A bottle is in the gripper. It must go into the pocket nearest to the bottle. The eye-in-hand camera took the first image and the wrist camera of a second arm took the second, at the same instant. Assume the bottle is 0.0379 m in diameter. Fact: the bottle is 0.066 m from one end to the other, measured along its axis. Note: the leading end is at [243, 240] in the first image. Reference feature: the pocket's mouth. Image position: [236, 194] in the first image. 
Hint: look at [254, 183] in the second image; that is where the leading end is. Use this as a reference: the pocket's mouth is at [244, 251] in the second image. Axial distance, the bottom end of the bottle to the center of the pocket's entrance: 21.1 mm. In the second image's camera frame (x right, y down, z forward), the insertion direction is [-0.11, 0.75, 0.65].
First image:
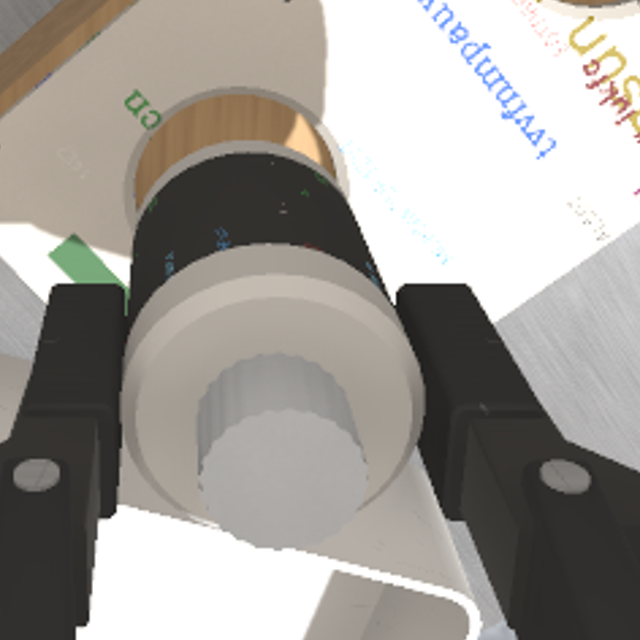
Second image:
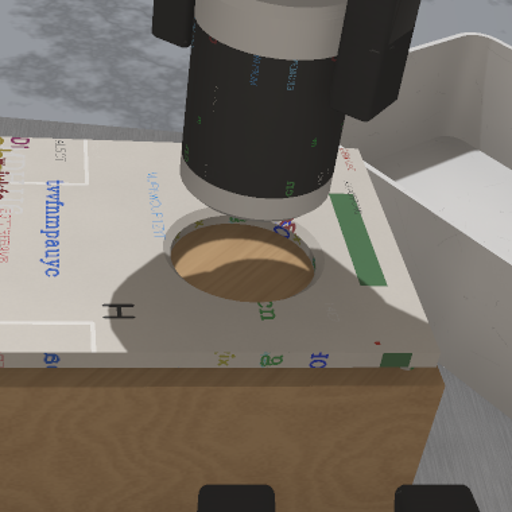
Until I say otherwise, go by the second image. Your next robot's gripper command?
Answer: It's lined up and straight, so push it straight in.
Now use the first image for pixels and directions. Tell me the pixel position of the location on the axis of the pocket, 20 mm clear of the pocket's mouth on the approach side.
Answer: [243, 238]
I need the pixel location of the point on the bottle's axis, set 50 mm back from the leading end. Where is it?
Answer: [270, 403]
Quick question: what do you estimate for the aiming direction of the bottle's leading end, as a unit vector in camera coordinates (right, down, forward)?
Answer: [0.01, -0.32, 0.95]
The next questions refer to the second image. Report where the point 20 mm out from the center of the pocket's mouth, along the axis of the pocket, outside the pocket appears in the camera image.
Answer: [253, 186]
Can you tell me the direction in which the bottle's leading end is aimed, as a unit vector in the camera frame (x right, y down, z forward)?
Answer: [-0.11, 0.75, 0.65]
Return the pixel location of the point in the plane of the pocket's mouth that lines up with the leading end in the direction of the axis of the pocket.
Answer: [244, 251]
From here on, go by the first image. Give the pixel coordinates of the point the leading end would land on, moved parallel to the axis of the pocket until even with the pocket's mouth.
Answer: [236, 194]
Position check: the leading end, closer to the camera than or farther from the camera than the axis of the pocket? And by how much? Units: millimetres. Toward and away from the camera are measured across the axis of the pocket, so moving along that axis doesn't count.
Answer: 0 mm
